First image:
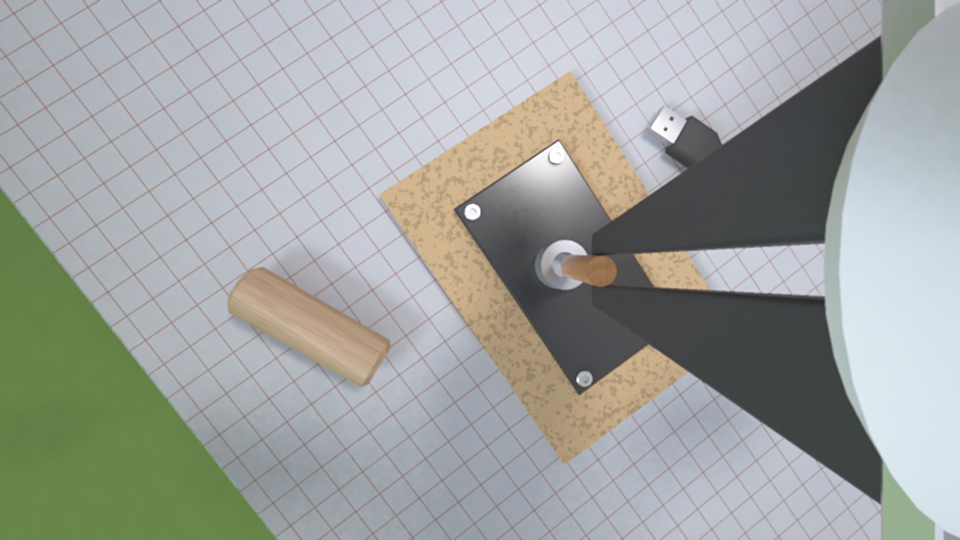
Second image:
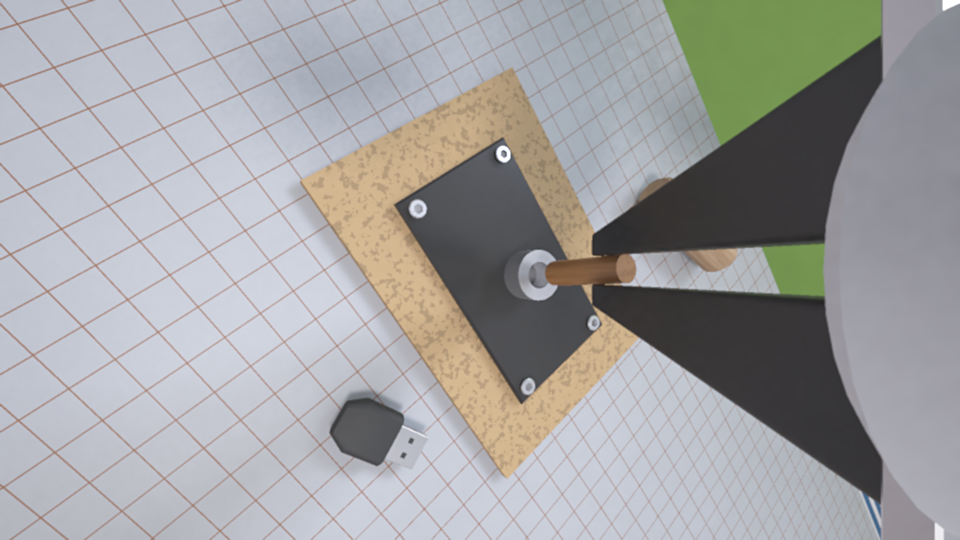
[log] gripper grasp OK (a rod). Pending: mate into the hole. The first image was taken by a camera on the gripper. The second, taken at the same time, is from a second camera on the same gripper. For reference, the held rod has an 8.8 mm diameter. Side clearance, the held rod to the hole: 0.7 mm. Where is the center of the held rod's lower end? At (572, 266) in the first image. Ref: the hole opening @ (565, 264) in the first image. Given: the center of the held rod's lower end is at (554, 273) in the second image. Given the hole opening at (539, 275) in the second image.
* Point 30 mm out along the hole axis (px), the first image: (594, 263)
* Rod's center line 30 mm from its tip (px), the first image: (599, 271)
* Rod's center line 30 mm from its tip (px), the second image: (622, 268)
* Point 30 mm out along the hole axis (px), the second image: (596, 276)
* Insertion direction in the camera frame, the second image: [-0.47, 0.00, 0.88]
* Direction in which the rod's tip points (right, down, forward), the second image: [-0.52, 0.05, 0.85]
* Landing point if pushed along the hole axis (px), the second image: (539, 273)
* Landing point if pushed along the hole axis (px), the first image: (565, 266)

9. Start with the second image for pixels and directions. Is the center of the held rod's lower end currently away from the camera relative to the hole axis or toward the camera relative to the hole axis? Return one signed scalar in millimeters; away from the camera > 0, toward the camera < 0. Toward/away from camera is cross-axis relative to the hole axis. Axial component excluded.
0.1

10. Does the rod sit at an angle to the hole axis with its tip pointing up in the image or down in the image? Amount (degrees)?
Down, 3°

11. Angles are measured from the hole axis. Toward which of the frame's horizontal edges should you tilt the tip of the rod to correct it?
Toward the top edge

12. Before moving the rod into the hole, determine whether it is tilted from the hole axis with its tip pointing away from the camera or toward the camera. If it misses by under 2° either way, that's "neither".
Toward

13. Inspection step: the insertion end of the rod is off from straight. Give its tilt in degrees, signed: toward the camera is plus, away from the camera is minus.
4°

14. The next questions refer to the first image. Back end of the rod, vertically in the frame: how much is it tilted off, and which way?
3°, down
